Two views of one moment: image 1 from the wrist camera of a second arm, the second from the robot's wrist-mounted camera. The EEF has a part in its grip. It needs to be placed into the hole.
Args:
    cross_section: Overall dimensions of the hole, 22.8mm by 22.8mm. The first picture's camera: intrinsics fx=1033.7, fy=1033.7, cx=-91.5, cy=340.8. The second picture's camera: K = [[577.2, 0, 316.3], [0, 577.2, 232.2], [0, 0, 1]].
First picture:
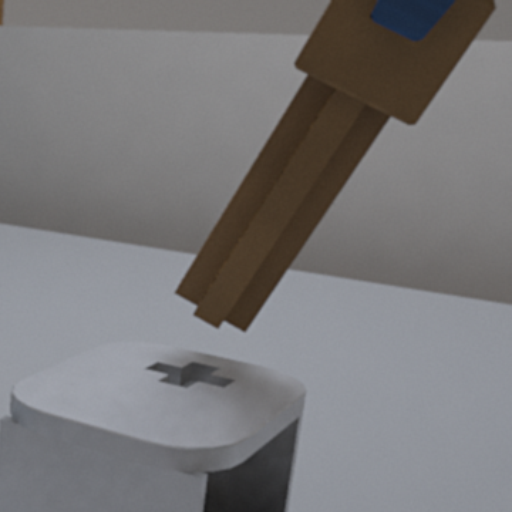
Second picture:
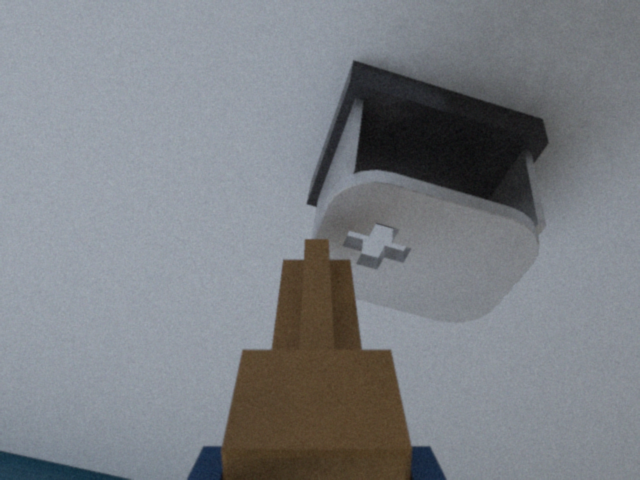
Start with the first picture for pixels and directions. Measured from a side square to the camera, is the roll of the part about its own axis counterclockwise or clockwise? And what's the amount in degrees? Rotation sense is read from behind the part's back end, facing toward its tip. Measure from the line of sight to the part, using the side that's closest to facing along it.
Counterclockwise, 3 degrees

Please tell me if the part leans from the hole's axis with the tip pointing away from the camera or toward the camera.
Away

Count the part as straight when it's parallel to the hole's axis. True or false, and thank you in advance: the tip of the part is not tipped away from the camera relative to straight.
False

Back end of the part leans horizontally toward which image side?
Right

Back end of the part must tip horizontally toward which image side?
Left

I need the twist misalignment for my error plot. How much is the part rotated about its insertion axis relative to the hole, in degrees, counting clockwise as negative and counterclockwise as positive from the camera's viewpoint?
16°

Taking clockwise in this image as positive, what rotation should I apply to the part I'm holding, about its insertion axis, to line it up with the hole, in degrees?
+16°

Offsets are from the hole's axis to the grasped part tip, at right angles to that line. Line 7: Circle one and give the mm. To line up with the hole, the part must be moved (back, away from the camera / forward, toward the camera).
Forward, toward the camera, 19.1 mm

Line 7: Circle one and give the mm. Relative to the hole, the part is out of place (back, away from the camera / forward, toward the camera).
Back, away from the camera, 19.1 mm
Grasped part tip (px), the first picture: [211, 308]
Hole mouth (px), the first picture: [189, 374]
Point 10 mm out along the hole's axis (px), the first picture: [193, 339]
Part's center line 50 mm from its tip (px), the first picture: [309, 155]
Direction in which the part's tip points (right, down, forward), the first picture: [-0.36, 0.78, 0.52]
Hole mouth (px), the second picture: [376, 247]
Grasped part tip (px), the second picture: [316, 270]
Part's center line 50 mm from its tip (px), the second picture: [316, 355]
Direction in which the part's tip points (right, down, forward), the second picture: [0.00, -0.38, 0.93]
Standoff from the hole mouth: 14.4 mm
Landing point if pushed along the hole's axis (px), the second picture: [321, 238]
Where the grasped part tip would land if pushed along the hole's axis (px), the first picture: [205, 356]

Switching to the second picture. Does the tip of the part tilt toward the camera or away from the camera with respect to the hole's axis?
Away
